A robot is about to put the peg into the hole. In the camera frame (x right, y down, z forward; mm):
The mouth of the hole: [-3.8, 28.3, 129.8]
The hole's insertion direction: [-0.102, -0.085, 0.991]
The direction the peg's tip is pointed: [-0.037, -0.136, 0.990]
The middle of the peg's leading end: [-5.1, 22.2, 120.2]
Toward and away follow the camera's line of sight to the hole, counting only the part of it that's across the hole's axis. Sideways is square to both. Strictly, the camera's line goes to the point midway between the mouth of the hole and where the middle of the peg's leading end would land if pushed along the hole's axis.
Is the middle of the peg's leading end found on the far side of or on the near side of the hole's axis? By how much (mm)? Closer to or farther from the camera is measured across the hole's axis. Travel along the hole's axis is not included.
7.1 mm to the near side

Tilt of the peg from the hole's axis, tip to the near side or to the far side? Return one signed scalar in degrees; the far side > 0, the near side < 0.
-2

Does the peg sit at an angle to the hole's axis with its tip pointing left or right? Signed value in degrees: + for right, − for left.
+4

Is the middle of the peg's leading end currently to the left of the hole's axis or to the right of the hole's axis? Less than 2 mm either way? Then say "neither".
neither
